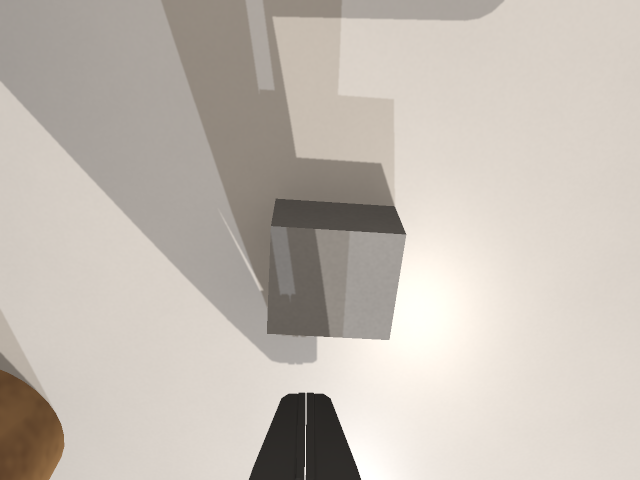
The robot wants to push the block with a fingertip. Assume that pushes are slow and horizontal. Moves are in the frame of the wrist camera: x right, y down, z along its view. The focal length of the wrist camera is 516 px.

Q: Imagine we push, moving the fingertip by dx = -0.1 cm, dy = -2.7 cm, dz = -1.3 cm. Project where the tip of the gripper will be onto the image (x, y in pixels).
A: (299, 277)

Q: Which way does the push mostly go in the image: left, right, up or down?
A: up

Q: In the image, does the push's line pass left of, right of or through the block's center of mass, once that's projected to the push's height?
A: Left of it

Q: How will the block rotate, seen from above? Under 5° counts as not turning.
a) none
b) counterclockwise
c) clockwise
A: c

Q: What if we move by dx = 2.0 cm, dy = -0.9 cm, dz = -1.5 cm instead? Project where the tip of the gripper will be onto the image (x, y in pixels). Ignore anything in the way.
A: (413, 380)
